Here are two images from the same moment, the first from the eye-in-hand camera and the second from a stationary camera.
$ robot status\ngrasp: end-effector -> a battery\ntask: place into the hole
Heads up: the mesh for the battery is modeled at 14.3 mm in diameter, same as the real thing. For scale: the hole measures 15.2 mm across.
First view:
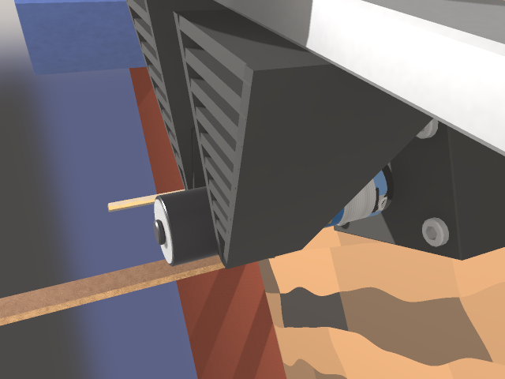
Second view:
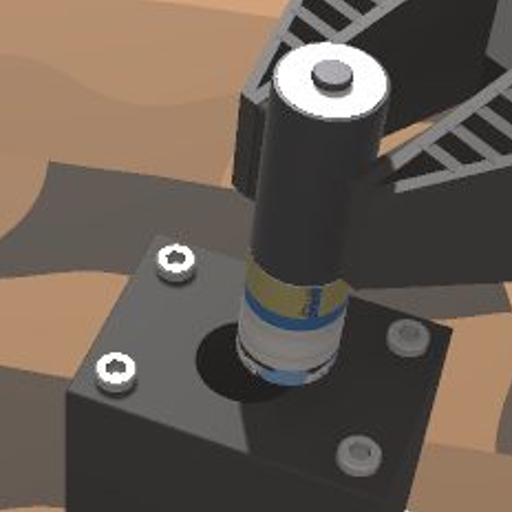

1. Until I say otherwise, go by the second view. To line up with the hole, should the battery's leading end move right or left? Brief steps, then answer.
Tip at (286, 347), hole at (247, 361)
Gap along the axis ≈ 5.6 mm
Pushed straight in, it lands at (282, 372)
Its miss has a component of 36.1 px right
Scale that way ≈ 6.96 px/mm
Offset = 36.1 / 6.96 = 5.2 mm
So: Left
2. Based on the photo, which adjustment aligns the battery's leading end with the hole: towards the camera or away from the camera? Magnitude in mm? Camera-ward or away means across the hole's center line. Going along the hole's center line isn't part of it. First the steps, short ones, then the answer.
The second view: tip at (286, 347), hole at (247, 361)
The first view: tip at (368, 185), hole at (373, 181)
Let g be the gap along the axis, d the offset away from the second view's camera, and s the offset to the right in the second view
s ≈ 5.2 mm
In the second view it looks 2.7 mm out along the axis: 0.64 g + 0.77 d - 0.01 s = 2.7
In the first view it looks 0.7 mm across the axis (down is positive): -1.0 d - 0.08 s = 0.7
Solving: g = 5.6 mm, d = -1.1 mm
So: 1.1 mm away
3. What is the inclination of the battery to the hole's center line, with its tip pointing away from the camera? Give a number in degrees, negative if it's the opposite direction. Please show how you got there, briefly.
Tip at (286, 347)
50 mm back along its center line: (331, 79)
If it were straight, that would be at (327, 76)
The difference has a component of 2.2 px towards the camera
At about 5.59 px/mm, that's 2.2 / 5.59 = 0.4 mm
Its tail end leans asin(0.4 / 50) = 0° that way
So: 0
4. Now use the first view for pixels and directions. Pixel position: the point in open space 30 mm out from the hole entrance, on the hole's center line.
(267, 204)
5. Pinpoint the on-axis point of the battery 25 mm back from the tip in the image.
(275, 206)
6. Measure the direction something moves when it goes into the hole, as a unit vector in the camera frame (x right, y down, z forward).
[0.91, -0.18, 0.36]
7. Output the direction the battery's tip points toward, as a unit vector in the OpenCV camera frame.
[0.91, -0.19, 0.37]
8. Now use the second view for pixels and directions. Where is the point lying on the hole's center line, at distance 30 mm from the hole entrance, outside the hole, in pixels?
(265, 215)
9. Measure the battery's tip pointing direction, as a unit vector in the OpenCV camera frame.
[-0.01, 0.63, 0.78]
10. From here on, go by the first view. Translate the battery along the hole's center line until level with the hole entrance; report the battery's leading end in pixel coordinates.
(387, 181)
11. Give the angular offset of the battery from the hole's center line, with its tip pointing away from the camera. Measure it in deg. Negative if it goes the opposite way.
1
